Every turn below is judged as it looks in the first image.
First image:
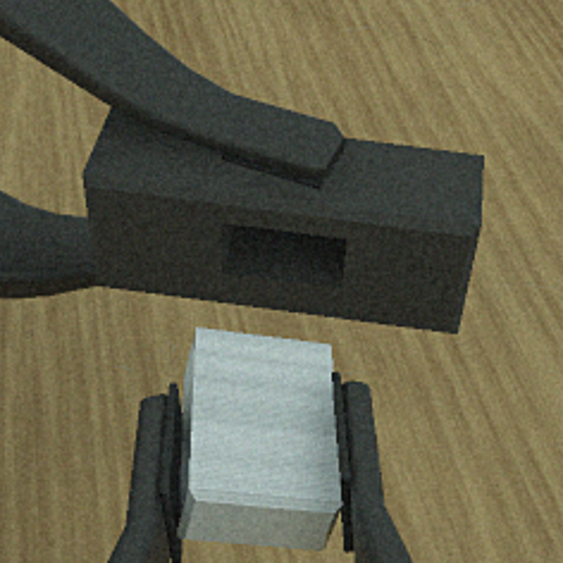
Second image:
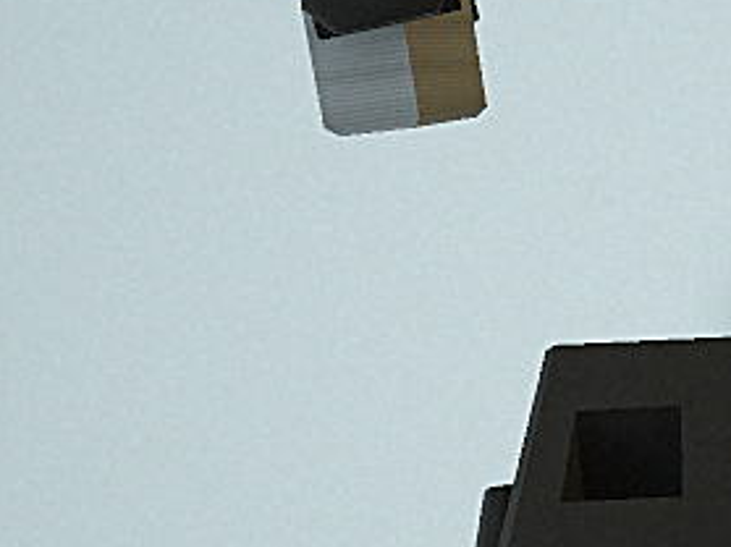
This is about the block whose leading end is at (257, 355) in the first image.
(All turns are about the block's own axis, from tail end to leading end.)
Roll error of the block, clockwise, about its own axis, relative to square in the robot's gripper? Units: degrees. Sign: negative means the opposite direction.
16

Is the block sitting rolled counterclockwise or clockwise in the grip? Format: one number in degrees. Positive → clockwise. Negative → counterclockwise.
16
